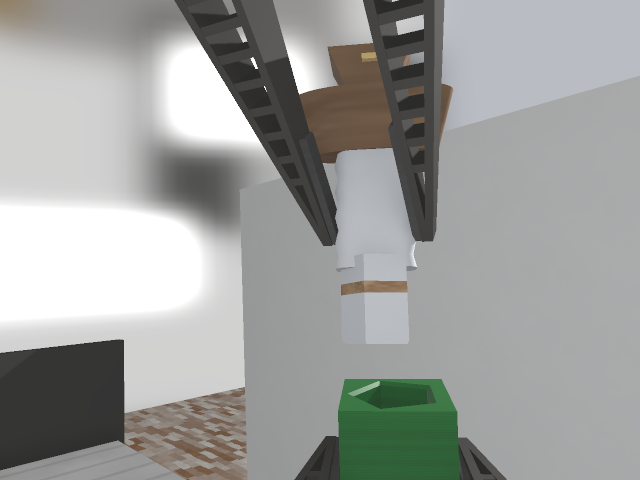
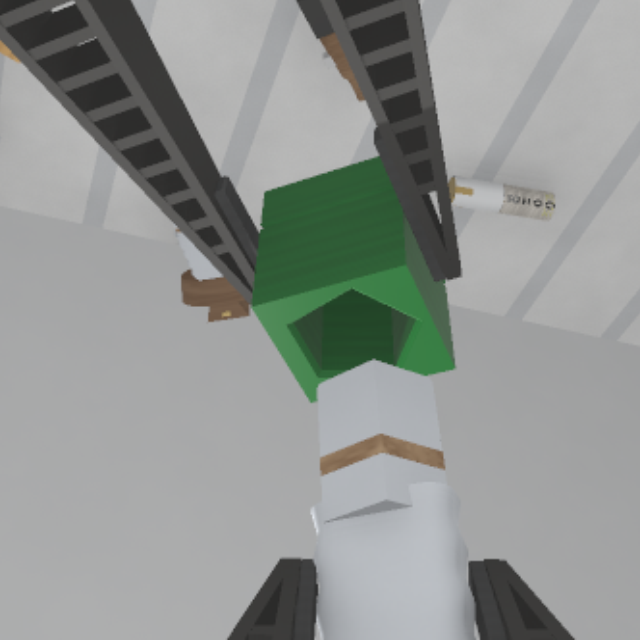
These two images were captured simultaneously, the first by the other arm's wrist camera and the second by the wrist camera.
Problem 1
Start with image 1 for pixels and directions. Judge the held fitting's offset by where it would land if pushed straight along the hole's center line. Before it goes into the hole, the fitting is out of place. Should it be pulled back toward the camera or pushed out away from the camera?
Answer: Pushed out
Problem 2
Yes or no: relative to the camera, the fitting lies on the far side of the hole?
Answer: No
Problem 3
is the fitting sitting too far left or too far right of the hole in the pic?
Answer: too far left
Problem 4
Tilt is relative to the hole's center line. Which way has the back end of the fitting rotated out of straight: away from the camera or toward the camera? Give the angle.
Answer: Away from the camera, 11°
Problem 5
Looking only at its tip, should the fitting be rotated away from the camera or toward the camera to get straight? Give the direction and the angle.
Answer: Away from the camera, 11°
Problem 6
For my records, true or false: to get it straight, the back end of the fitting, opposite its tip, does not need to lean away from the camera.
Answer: True
